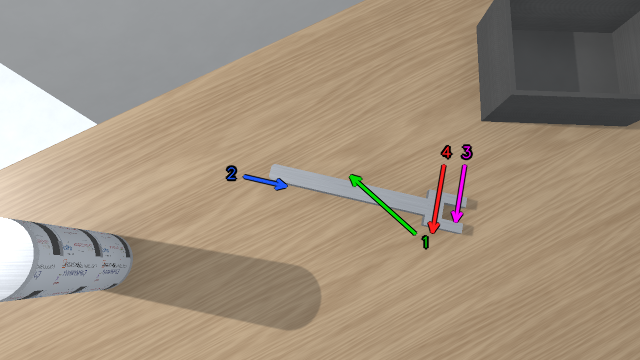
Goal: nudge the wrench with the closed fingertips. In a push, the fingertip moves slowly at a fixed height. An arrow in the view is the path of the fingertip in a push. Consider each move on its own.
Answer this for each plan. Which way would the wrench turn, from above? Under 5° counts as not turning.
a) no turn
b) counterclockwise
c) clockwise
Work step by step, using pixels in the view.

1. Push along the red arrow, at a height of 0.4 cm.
Center of mass: [374, 195]
Path: [443, 165] to [432, 231]
Looking along the push, its line passes 6.1 cm left of the center of mass.
Pushing on the left turns it clockwise.
Answer: c

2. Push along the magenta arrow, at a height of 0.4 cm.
Center of mass: [374, 195]
Path: [464, 165] to [455, 220]
Looking along the push, its line passes 8.2 cm left of the center of mass.
Pushing on the left turns it clockwise.
Answer: c
